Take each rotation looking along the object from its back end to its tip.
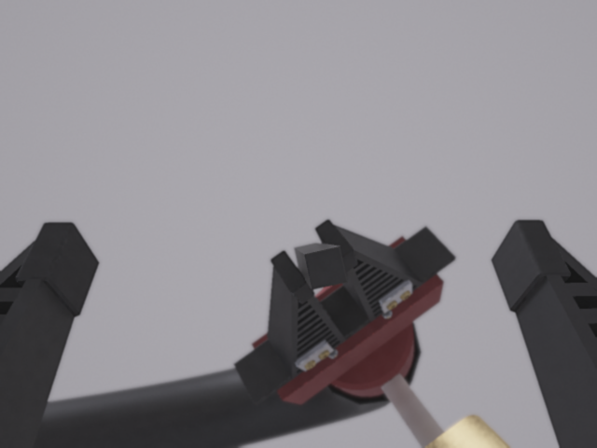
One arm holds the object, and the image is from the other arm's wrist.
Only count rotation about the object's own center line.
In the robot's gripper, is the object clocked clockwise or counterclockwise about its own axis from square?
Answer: counterclockwise

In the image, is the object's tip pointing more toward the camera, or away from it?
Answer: toward

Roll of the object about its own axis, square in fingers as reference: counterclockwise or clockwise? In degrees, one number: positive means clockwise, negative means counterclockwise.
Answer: -23
